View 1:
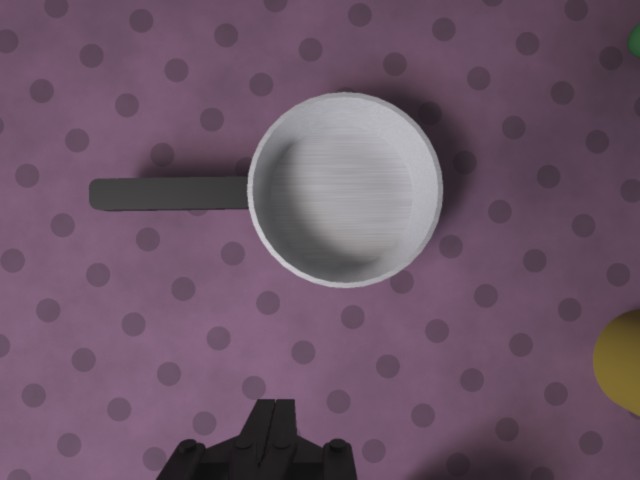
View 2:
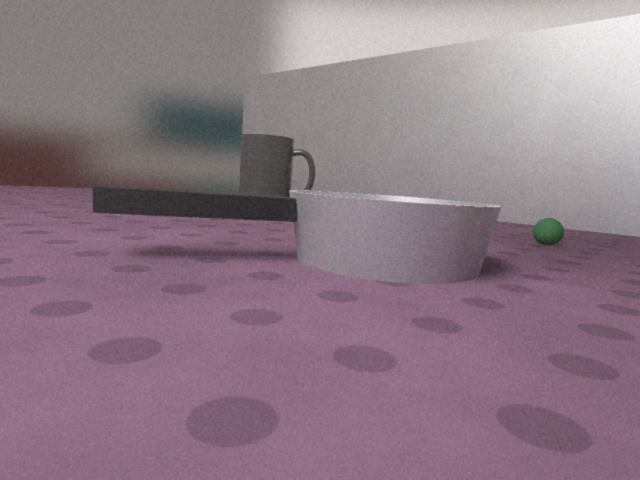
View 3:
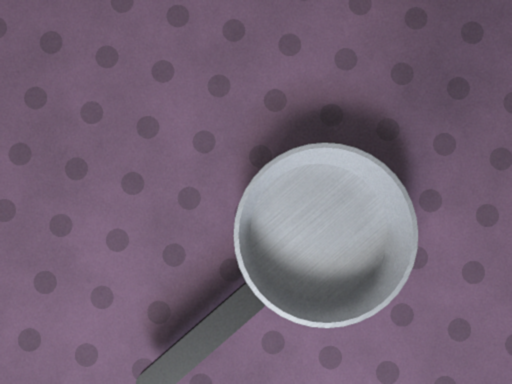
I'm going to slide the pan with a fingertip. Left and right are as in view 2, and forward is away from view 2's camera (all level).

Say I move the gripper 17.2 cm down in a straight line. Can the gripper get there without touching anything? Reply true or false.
true
